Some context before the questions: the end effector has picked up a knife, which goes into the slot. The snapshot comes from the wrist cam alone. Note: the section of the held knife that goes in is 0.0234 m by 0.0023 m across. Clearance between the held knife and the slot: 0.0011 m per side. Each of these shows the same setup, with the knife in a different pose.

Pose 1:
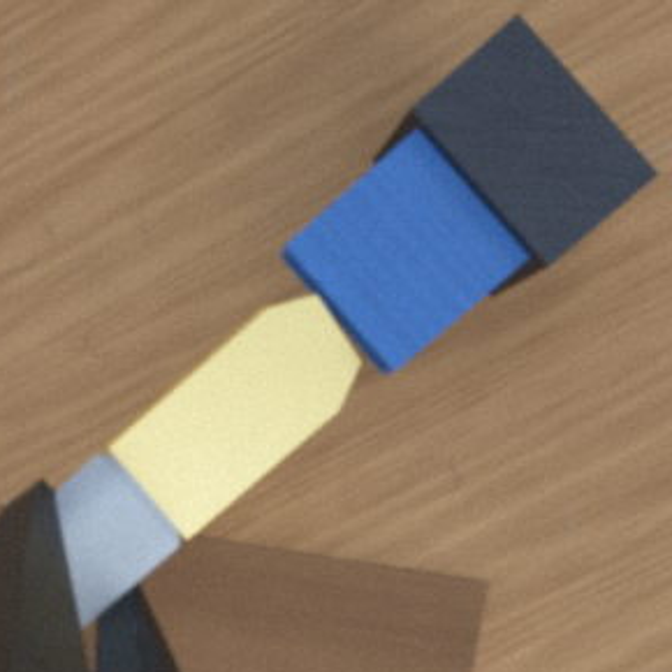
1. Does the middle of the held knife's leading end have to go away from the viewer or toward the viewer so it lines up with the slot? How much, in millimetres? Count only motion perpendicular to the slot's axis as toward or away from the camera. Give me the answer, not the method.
2.3 mm away
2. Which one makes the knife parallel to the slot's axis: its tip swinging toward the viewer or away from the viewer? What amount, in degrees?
0°
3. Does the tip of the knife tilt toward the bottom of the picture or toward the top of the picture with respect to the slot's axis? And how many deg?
0°
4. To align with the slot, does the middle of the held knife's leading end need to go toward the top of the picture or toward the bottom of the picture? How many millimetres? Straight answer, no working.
2.3 mm up
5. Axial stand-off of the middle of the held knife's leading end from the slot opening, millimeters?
2.1 mm

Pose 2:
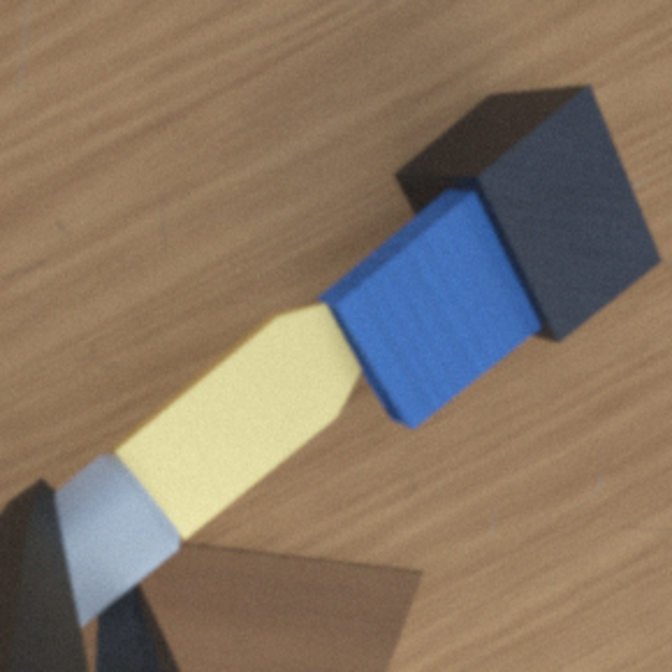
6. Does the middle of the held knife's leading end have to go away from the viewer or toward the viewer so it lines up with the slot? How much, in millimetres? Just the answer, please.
3.1 mm away
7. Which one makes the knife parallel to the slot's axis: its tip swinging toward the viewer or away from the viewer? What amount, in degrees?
0°
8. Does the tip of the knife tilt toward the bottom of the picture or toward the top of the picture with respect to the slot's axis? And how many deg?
0°
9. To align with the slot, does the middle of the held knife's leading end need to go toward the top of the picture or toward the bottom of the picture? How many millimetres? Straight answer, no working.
6.4 mm down
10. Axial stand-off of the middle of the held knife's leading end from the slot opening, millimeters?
0.6 mm

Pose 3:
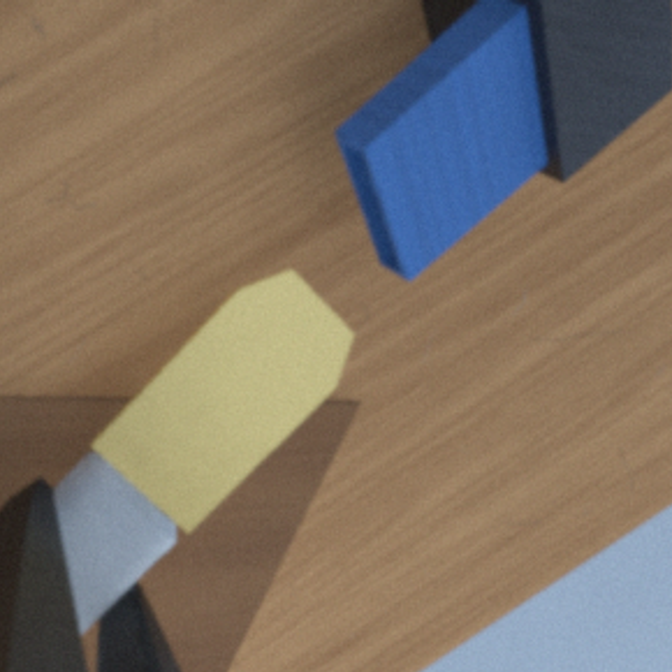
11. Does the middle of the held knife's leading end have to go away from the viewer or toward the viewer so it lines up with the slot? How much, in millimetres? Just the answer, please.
5.8 mm toward
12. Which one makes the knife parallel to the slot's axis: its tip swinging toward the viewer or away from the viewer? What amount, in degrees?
8° away
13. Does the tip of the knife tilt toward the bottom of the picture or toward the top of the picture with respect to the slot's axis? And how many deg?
5° up
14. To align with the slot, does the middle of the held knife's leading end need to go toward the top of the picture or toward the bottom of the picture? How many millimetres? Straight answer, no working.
5.5 mm up
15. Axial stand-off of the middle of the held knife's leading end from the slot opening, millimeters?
12.8 mm

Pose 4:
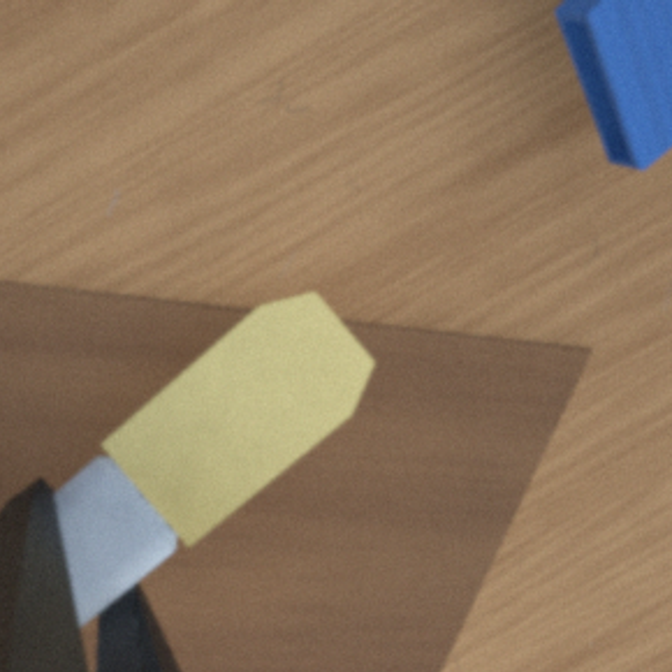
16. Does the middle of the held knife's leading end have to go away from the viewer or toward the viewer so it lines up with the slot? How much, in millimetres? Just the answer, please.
1.1 mm toward
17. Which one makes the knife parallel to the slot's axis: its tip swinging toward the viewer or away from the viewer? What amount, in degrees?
4° away
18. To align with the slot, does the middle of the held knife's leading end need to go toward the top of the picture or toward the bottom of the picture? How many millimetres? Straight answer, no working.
1.9 mm up
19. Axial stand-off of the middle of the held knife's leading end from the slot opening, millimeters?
49.8 mm

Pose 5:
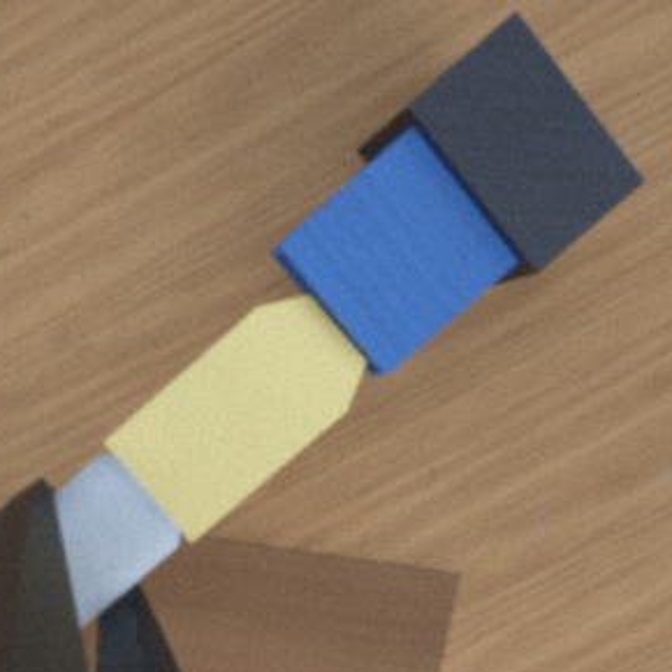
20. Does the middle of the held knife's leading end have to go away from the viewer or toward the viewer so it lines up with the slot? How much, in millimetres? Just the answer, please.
0.8 mm toward
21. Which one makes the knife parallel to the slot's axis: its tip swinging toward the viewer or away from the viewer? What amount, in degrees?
1° away
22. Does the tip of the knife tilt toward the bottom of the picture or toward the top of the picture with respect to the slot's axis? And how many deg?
0°
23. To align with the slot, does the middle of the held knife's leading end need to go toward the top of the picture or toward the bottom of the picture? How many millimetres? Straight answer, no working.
3.1 mm up
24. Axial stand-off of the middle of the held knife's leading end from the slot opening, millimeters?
0.2 mm

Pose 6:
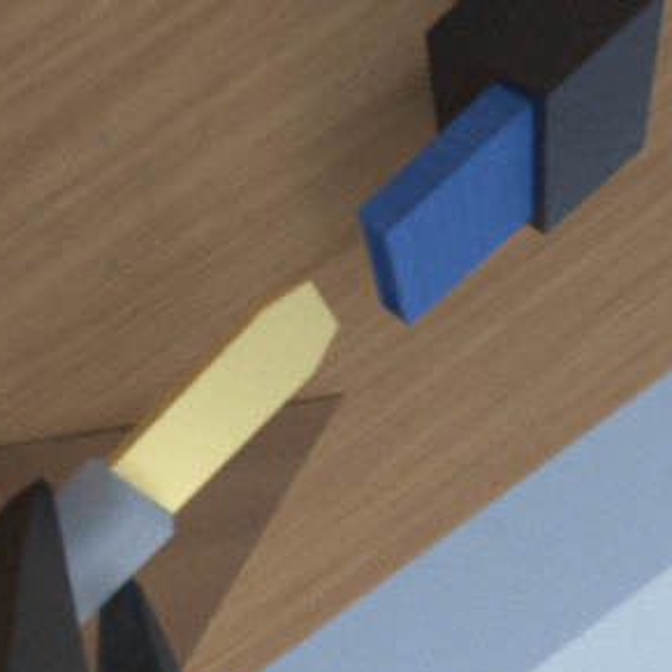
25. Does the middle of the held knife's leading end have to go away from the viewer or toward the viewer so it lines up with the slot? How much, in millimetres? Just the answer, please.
9.2 mm away
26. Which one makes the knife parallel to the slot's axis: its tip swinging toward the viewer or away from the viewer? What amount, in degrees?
5° away
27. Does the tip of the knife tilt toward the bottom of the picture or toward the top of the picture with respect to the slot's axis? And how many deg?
4° up
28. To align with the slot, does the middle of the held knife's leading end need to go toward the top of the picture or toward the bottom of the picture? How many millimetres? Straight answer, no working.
3.2 mm down
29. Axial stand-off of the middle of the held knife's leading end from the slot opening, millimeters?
12.9 mm

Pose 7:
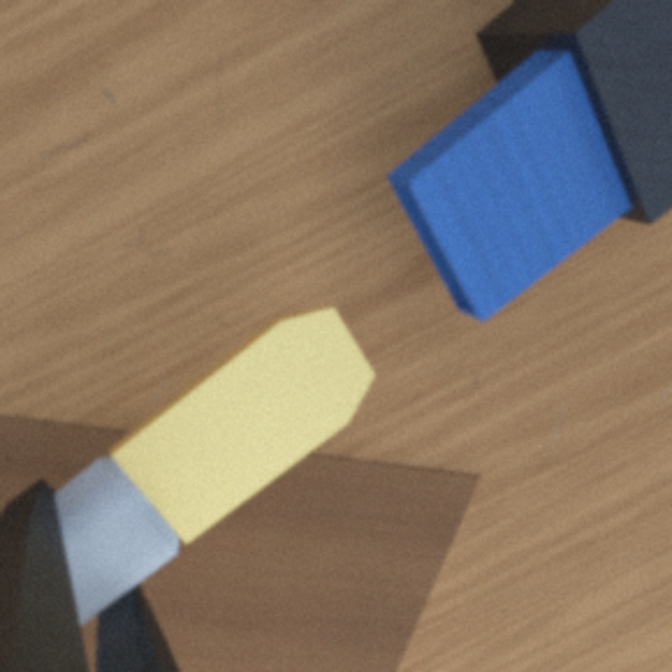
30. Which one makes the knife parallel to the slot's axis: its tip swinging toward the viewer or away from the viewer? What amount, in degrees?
1° away
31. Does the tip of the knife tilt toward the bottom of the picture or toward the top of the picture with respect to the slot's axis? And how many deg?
1° down
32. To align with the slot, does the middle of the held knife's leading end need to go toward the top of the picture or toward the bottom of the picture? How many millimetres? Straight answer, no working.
3.2 mm up
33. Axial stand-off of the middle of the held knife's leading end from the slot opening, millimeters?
18.4 mm

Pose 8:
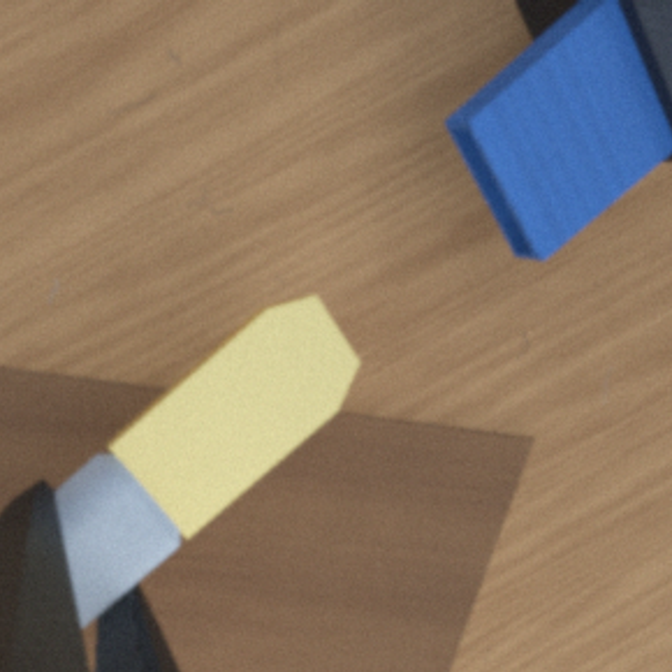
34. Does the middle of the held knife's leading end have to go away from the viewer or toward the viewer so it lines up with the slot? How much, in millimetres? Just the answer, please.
0.0 mm
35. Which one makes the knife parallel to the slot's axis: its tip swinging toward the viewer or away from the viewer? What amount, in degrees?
0°
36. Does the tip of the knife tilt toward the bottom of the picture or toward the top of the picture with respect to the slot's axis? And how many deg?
0°
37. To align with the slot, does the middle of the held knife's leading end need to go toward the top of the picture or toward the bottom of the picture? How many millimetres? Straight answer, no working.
0.0 mm
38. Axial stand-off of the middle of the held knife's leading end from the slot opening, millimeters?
33.4 mm
